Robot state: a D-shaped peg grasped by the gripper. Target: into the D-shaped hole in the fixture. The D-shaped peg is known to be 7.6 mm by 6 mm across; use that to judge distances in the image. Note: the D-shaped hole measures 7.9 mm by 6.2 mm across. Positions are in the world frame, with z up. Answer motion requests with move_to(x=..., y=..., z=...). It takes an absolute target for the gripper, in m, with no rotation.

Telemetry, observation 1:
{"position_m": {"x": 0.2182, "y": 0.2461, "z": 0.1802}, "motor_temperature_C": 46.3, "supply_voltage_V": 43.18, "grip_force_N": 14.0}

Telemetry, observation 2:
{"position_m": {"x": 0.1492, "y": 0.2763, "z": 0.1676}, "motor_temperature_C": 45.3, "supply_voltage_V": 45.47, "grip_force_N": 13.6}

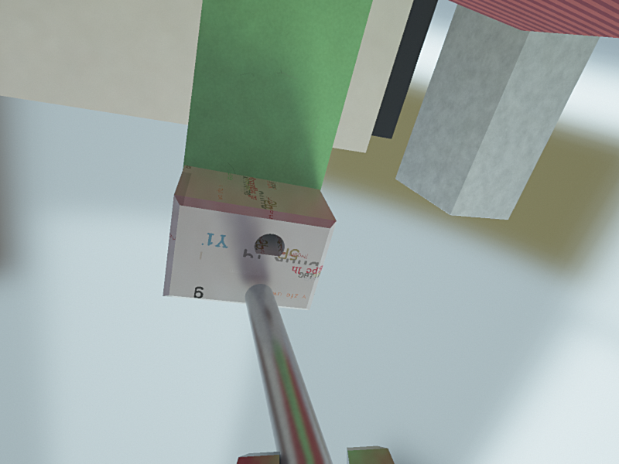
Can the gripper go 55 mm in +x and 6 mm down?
move_to(x=0.2042, y=0.2763, z=0.1616)
